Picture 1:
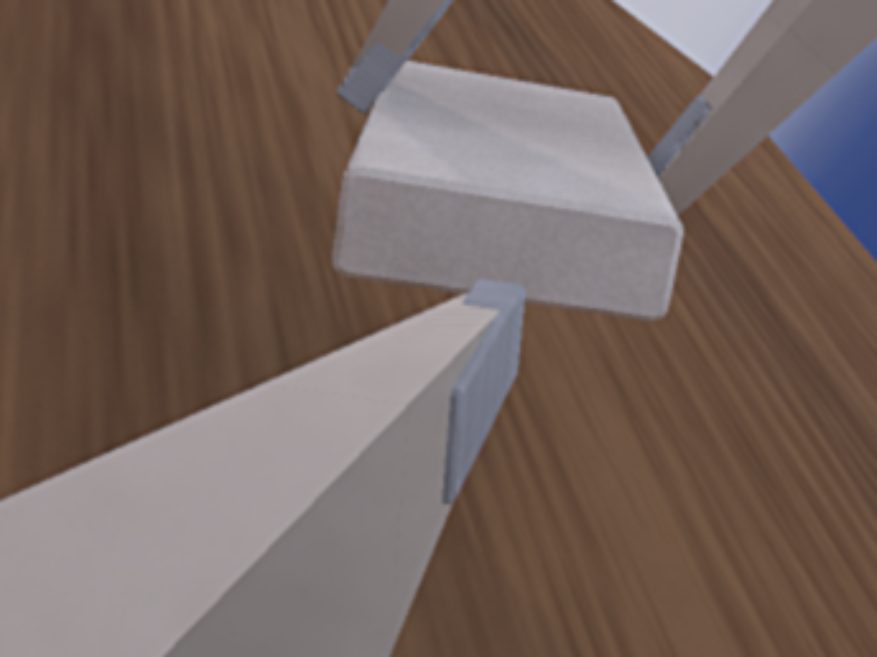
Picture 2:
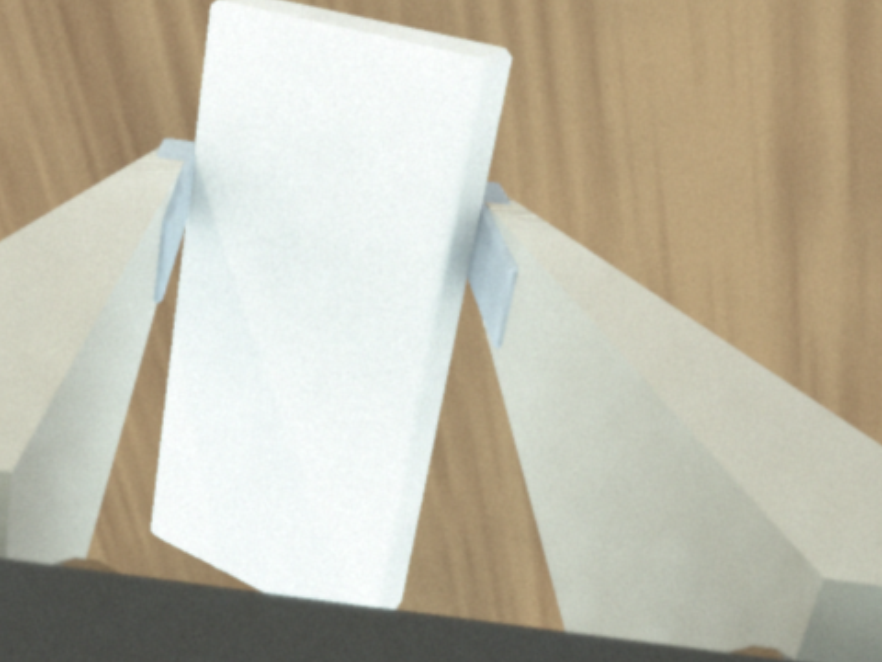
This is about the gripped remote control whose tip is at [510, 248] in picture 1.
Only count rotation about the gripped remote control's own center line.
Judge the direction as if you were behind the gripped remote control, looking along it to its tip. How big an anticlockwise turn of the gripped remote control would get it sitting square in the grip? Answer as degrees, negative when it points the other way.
+28
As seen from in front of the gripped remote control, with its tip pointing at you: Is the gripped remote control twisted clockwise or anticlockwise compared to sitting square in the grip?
anticlockwise
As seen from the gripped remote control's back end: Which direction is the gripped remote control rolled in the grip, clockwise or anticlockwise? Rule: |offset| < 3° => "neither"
clockwise
